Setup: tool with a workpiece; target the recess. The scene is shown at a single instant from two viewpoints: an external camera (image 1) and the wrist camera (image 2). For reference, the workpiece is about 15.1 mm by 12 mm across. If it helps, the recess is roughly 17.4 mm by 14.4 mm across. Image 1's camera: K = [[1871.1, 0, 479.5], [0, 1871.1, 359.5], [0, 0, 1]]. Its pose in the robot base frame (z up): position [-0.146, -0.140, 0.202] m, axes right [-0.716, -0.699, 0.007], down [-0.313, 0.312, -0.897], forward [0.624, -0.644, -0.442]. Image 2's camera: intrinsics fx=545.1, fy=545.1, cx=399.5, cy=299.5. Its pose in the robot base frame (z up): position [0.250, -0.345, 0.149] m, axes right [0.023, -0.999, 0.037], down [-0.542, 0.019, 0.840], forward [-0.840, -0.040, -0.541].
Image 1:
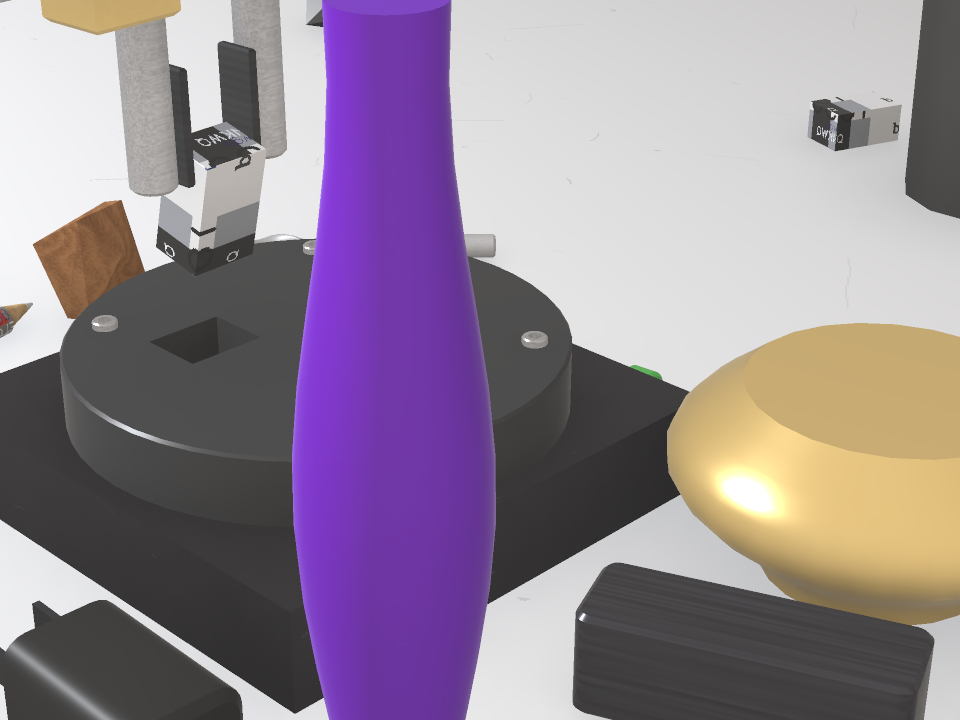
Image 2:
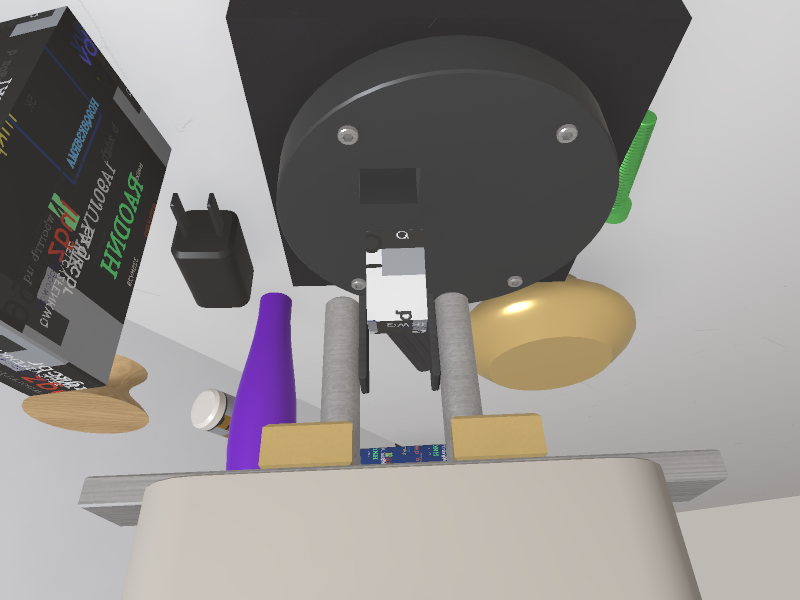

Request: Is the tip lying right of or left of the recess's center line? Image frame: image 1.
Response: right
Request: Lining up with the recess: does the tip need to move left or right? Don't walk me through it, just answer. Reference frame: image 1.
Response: left
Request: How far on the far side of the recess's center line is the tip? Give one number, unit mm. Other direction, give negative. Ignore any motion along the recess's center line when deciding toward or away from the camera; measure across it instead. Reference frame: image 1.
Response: 0.3
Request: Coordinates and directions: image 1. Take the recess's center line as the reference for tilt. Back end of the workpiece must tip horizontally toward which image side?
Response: Left
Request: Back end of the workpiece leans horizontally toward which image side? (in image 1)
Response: Right
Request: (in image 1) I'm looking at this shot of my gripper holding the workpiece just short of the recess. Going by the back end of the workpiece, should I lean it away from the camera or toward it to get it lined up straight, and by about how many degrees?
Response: Away from the camera, 11.2°
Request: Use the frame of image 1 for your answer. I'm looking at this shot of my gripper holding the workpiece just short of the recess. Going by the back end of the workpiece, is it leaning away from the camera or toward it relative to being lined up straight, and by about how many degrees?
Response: Toward the camera, 11.2°
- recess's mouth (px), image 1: [205, 339]
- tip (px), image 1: [204, 251]
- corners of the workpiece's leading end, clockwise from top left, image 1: [155, 247], [213, 226], [252, 254], [194, 277]
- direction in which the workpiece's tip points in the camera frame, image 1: [-0.18, 0.80, 0.58]
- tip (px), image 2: [394, 239]
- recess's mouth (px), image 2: [389, 186]
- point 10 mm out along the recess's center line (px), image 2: [390, 212]
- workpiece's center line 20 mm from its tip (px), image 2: [397, 309]
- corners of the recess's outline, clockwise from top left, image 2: [358, 168], [420, 168], [417, 203], [360, 204]
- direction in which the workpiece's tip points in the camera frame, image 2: [-0.03, -0.95, 0.32]
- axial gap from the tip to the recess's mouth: 19.4 mm
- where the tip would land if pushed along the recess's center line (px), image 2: [392, 187]
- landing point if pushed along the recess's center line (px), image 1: [210, 338]
